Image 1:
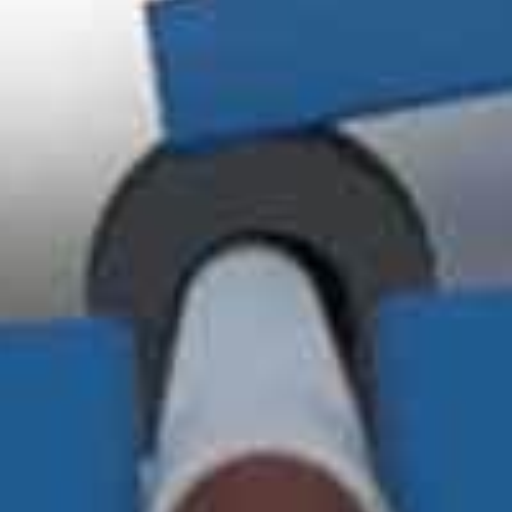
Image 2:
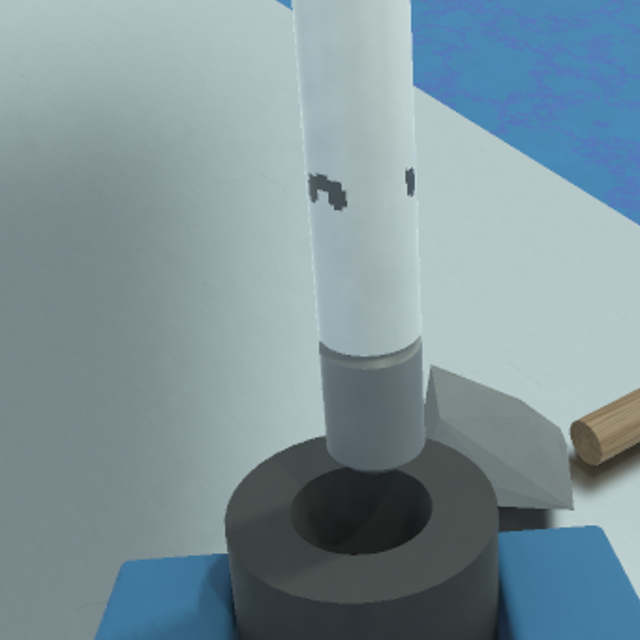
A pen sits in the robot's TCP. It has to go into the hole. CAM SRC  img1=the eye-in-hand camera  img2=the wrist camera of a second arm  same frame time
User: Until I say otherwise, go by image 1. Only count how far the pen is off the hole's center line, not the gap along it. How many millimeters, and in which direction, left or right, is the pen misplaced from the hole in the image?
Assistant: 0.8 mm, left

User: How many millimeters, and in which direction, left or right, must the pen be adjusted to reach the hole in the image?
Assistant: 0.8 mm, right

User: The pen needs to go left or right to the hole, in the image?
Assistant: Right

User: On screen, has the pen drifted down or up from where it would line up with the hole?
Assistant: Up
